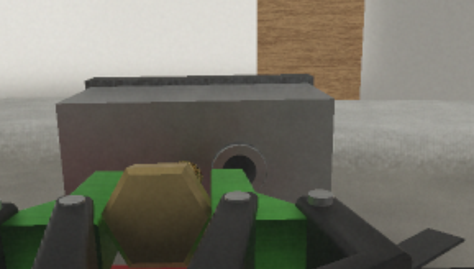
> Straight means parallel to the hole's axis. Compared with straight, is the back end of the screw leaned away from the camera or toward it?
Toward the camera
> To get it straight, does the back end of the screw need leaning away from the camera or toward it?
Away from the camera
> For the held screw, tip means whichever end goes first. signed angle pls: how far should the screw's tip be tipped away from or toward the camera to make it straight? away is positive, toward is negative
-11°
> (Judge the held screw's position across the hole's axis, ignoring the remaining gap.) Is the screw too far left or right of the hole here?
left
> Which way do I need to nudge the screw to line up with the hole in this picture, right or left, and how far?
Right, 18.7 mm
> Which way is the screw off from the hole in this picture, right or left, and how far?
Left, 18.7 mm
